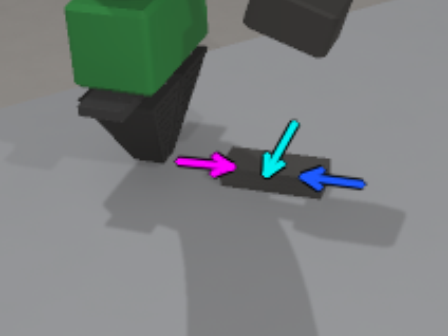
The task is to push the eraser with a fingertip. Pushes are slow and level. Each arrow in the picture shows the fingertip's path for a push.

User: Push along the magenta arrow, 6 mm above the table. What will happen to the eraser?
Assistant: It slides along with almost no turn.
